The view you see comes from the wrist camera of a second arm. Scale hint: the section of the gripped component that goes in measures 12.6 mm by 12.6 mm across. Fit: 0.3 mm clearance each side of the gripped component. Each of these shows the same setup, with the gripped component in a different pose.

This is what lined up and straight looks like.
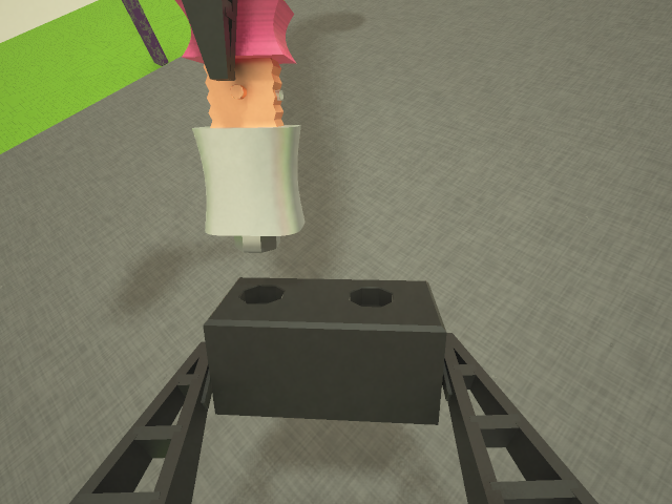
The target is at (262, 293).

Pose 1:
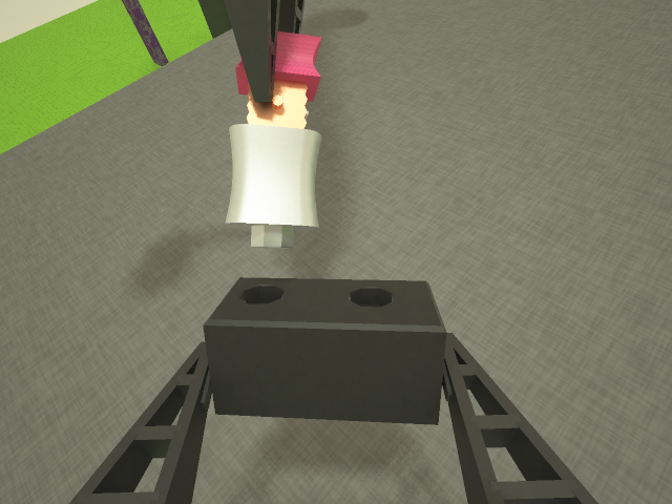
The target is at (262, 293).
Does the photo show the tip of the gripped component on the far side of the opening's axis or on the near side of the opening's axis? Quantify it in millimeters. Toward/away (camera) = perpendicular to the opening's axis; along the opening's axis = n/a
0.9 mm to the far side
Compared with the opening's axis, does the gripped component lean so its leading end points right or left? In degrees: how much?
6° left
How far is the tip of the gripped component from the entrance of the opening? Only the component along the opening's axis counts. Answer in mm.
14.7 mm

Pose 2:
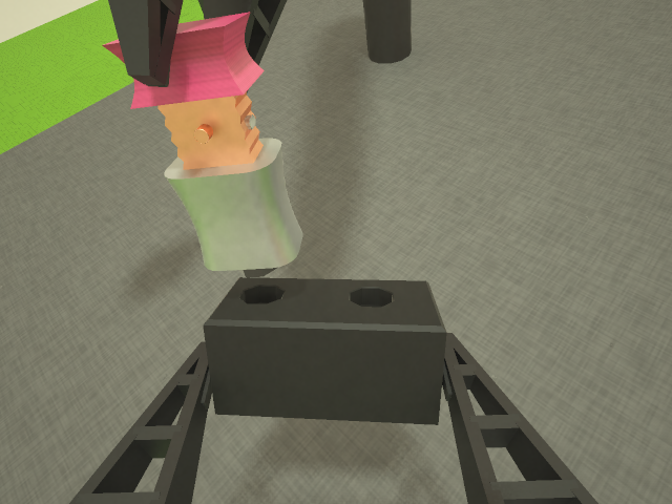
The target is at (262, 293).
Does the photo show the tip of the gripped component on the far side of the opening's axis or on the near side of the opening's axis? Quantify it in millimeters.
2.6 mm to the near side
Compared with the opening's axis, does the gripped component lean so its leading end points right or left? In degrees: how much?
11° right
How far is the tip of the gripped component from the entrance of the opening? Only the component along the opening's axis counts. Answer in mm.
11.2 mm

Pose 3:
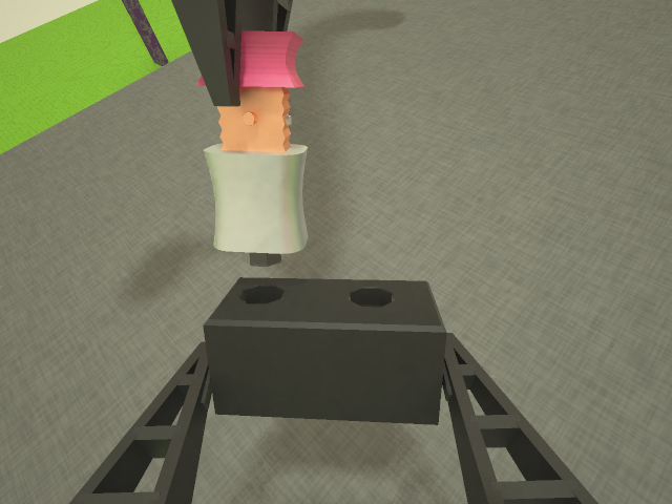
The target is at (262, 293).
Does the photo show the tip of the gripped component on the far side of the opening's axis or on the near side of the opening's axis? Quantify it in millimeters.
5.0 mm to the far side
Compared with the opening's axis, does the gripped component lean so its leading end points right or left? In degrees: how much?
1° left
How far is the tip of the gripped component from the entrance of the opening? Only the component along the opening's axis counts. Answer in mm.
10.0 mm

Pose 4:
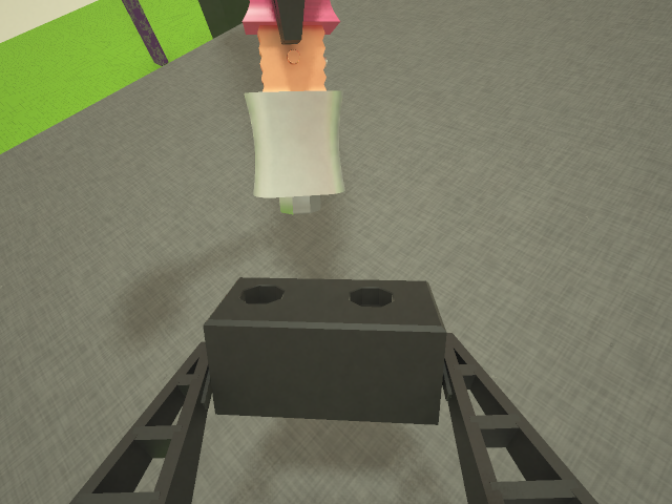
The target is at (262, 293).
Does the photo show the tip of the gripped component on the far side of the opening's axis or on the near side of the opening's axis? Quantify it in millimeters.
7.5 mm to the far side
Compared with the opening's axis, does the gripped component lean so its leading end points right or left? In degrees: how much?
1° right
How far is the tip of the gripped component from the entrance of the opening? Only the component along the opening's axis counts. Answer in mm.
24.8 mm

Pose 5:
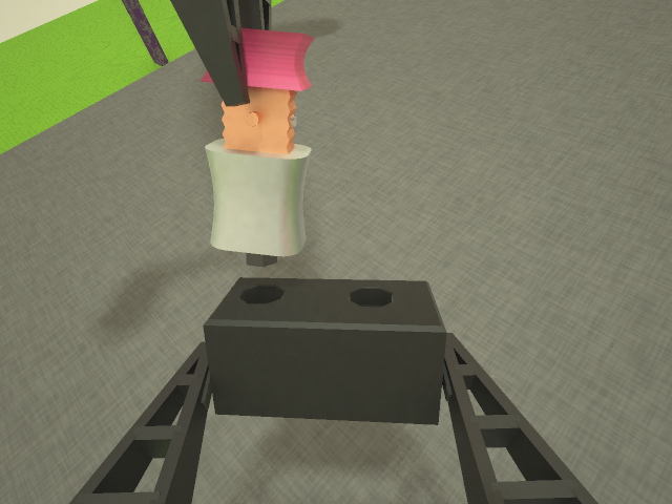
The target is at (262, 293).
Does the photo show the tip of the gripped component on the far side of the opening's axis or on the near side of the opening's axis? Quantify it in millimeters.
4.4 mm to the far side
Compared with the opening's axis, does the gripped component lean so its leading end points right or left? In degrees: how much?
4° left
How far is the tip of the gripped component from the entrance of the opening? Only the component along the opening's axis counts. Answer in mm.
10.7 mm

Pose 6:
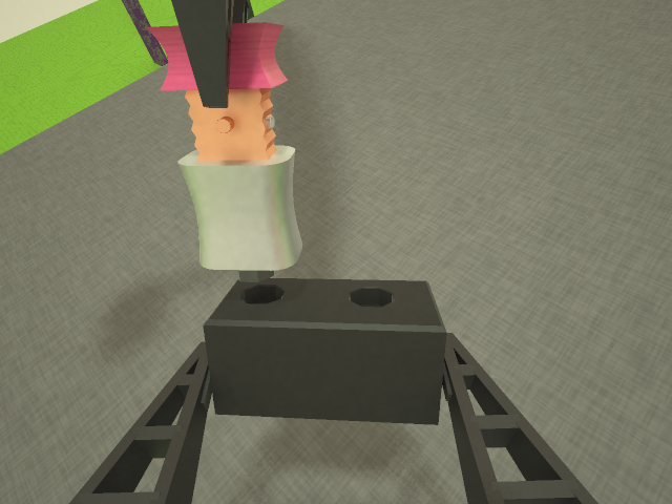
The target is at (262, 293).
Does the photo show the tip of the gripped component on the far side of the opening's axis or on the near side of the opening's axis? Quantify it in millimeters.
4.8 mm to the near side
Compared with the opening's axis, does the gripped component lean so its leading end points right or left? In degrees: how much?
3° right
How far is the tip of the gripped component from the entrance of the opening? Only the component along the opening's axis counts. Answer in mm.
9.8 mm

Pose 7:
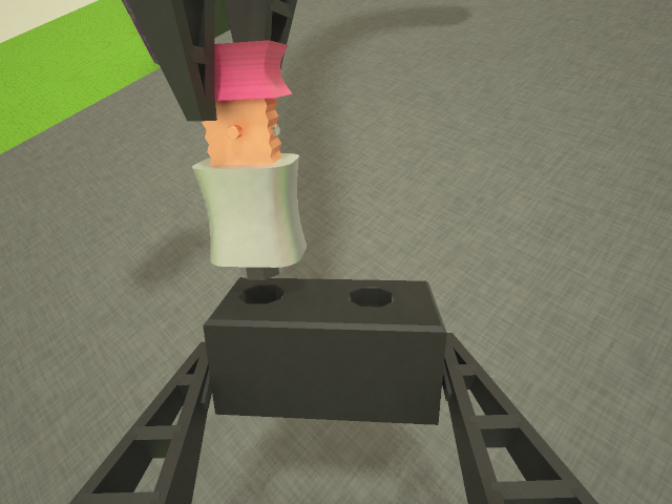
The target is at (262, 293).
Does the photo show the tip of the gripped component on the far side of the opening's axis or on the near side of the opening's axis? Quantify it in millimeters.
1.9 mm to the far side
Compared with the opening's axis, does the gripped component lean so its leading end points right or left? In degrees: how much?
3° right
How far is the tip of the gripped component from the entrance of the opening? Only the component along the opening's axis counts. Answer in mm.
7.0 mm
